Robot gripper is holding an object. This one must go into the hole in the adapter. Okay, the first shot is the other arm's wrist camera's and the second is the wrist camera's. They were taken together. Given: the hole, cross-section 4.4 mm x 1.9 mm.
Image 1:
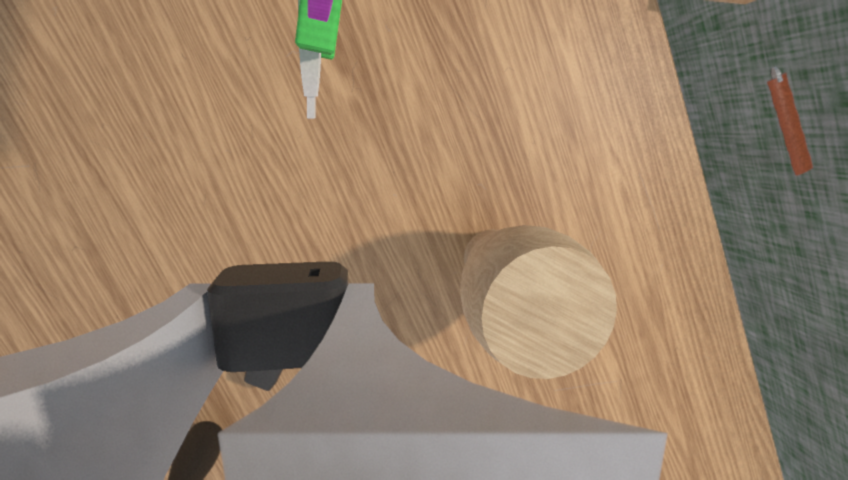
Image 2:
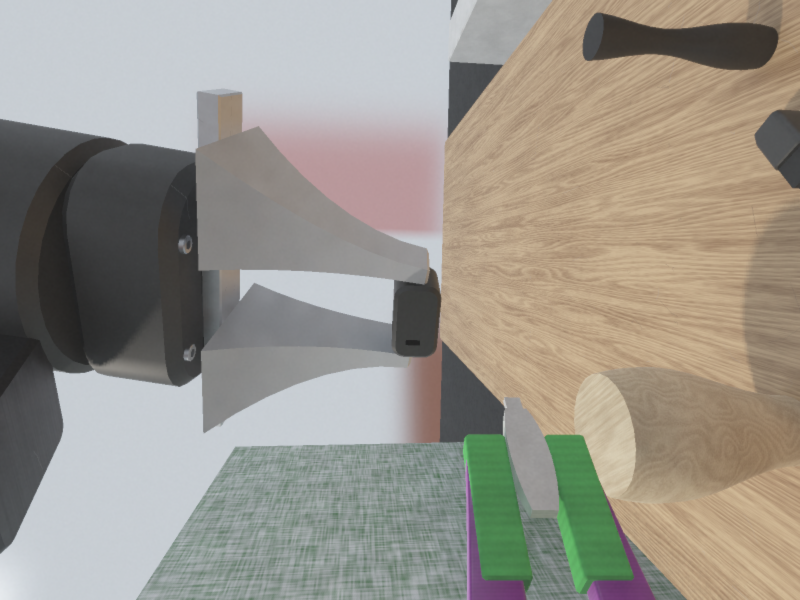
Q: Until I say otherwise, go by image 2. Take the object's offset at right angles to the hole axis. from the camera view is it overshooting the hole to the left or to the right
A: to the right
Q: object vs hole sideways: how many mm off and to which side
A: 23.5 mm, right
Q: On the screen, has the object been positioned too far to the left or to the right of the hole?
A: It has been positioned too far to the right.
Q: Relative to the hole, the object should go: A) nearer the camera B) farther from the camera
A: A
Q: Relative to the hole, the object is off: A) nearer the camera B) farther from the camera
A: B
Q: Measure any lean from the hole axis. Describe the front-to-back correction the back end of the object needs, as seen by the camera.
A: Leaning toward the camera
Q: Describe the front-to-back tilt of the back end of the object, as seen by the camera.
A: Leaning away from the camera
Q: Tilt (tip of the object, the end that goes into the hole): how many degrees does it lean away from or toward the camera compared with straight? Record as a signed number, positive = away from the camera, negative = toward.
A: -3°
